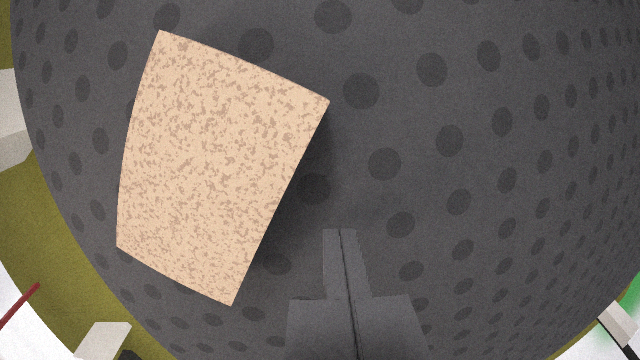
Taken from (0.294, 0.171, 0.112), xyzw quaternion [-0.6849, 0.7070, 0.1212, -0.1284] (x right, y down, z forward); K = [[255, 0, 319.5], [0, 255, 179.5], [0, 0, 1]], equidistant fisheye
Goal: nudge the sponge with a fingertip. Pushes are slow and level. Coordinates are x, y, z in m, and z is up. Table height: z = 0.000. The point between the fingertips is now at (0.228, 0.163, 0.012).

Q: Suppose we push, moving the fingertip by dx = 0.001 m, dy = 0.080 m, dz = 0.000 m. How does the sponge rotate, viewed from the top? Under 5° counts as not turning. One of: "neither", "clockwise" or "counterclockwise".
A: clockwise

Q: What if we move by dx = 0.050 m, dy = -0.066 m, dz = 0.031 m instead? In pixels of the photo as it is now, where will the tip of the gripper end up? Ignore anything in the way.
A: (524, 150)

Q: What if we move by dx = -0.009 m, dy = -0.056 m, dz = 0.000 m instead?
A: (444, 243)
